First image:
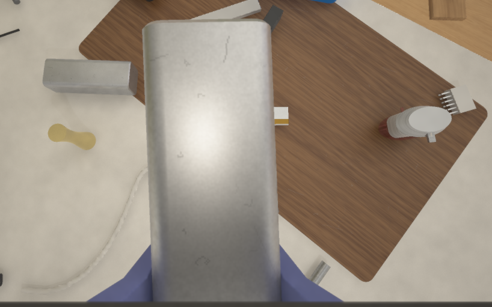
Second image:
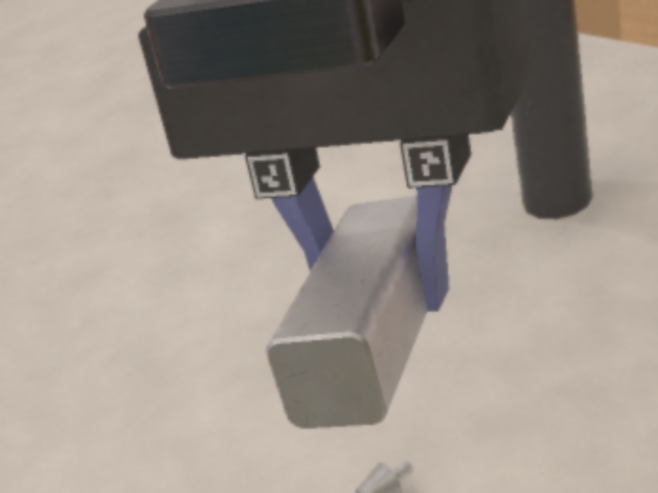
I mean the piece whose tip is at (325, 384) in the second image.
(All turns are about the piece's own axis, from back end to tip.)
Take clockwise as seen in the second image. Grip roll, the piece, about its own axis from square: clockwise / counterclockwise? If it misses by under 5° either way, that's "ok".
ok

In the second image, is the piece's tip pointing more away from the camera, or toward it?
toward

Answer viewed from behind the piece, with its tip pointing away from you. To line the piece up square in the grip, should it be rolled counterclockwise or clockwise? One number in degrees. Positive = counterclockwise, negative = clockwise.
3.2
